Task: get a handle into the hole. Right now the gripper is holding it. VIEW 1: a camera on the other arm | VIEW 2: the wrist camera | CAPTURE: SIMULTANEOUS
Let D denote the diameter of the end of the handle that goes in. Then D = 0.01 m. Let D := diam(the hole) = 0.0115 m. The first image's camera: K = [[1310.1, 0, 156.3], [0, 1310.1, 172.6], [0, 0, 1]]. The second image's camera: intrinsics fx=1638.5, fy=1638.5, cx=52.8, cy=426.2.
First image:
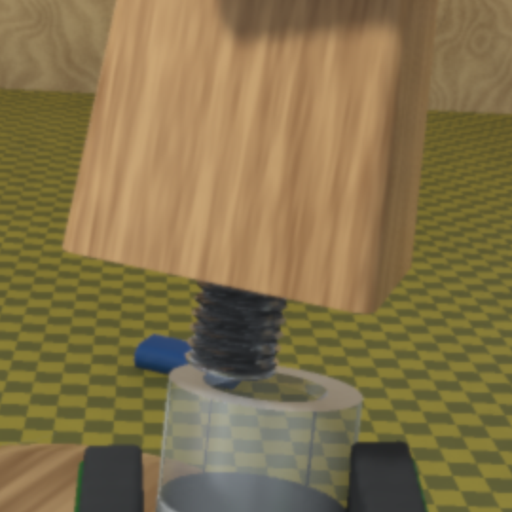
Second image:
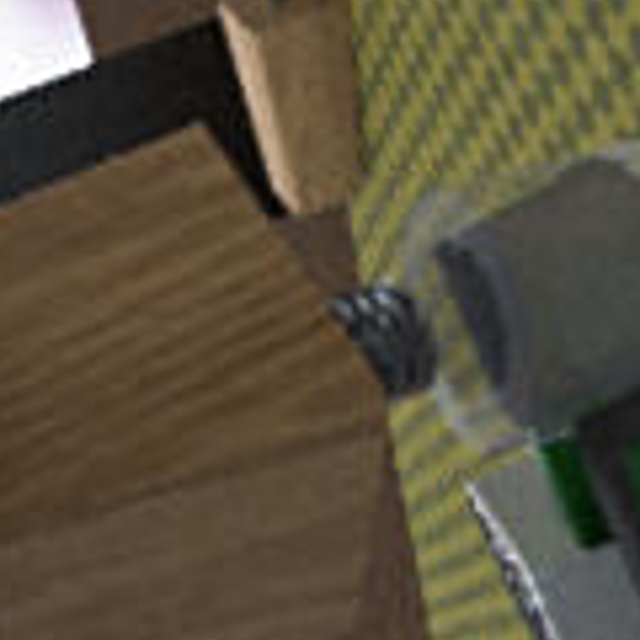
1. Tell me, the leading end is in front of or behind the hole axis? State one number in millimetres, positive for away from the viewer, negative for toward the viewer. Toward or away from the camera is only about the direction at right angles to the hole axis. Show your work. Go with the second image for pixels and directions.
The second image: leading end at (410, 335), hole at (462, 323)
The first image: leading end at (230, 366), hole at (265, 385)
Let g be the gap along the axis, d the offset away from the second image's camera, and s the offset downward in the second image
s ≈ -0.1 mm
In the second image it looks 4.1 mm out along the axis: 0.91 g + 0.42 d = 4.1
In the first image it looks -3.8 mm across the axis (right is positive): -0.75 d + 0.66 s = -3.8
Solving: g = 2.2 mm, d = 5.0 mm
Answer: 5.0
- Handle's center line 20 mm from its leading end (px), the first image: (259, 181)
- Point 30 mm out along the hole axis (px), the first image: (294, 108)
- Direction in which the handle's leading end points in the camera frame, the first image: [-0.14, 0.98, 0.14]
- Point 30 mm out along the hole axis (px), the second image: (93, 420)
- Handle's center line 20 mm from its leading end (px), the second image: (181, 416)
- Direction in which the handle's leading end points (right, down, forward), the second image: [0.93, -0.32, 0.19]
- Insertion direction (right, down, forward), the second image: [0.95, -0.25, 0.18]
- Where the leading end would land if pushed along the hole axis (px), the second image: (435, 328)
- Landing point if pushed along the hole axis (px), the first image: (228, 387)
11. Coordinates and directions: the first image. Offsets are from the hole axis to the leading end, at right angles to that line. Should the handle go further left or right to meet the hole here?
right
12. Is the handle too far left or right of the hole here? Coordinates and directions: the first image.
left
